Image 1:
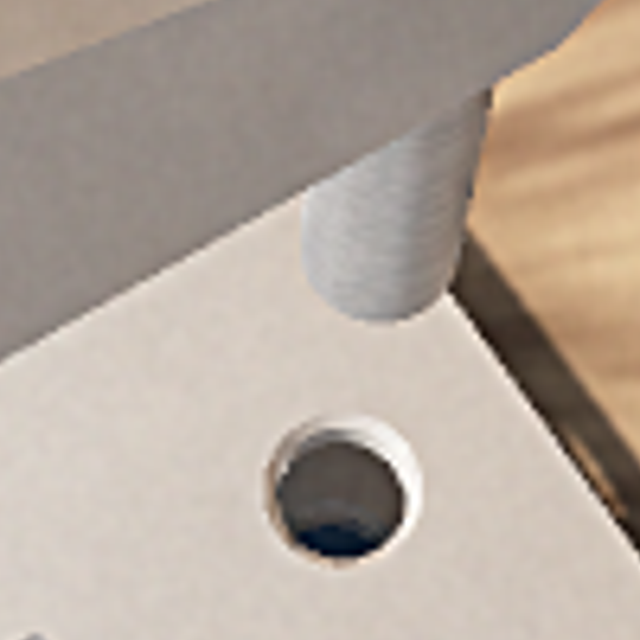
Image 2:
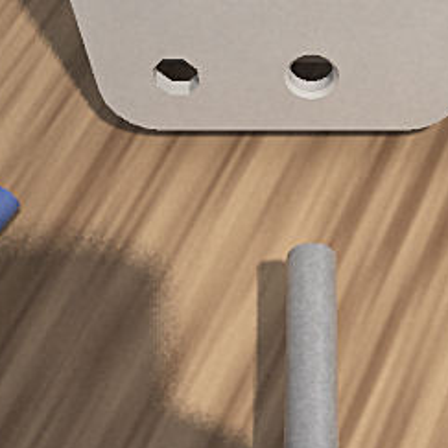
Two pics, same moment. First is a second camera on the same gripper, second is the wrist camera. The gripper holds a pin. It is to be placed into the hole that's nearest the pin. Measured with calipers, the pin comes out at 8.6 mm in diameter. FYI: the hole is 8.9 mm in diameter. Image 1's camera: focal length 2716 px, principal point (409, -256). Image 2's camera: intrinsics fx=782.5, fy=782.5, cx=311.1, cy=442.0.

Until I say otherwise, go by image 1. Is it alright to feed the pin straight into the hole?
Yes. It's lined up and straight, so guide it straight in.
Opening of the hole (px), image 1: (343, 489)
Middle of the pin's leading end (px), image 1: (379, 246)
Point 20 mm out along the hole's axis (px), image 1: (358, 385)
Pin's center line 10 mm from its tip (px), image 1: (391, 169)
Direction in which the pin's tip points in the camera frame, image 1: [-0.07, 0.54, 0.84]
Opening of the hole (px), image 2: (311, 77)
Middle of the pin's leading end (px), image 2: (311, 257)
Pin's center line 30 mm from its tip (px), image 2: (311, 416)
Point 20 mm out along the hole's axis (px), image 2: (311, 159)
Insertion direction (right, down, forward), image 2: [0.00, -0.93, 0.37]
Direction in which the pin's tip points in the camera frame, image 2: [0.00, -0.93, 0.37]
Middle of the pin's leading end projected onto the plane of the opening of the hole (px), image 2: (311, 77)
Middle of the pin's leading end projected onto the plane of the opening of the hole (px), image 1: (343, 489)
